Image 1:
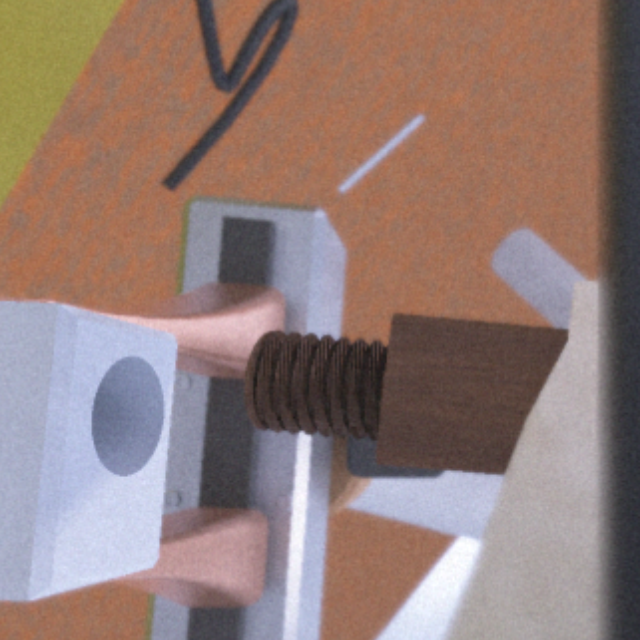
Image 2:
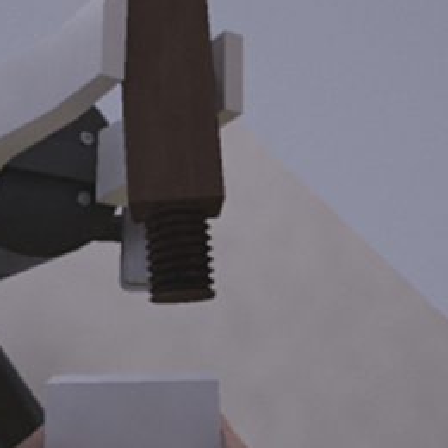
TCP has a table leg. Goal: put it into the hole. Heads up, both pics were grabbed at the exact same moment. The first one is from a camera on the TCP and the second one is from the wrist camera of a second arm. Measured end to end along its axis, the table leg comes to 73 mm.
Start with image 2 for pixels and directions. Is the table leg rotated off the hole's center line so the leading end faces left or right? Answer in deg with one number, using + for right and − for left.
+3
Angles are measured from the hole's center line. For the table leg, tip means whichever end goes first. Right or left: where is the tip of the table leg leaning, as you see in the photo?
right
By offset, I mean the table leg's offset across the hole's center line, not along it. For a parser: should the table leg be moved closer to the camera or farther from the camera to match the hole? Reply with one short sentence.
It should be moved farther from the camera.
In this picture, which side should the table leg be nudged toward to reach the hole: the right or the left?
It should be nudged toward the left.
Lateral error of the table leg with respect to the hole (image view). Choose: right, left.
Right
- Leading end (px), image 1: (265, 380)
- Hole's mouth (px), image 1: (130, 415)
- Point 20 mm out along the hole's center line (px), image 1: (268, 421)
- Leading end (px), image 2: (182, 300)
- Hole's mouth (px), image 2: (156, 373)
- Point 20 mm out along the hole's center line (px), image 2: (154, 288)
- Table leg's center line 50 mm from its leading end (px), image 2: (167, 95)
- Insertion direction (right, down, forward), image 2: [0.02, 0.98, -0.20]
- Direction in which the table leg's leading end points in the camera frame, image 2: [0.07, 0.98, -0.19]
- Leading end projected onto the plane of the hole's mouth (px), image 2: (184, 372)
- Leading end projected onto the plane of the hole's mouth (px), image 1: (160, 375)
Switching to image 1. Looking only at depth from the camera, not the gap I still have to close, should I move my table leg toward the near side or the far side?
Toward the near side.
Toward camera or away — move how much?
7.0 mm toward the camera.
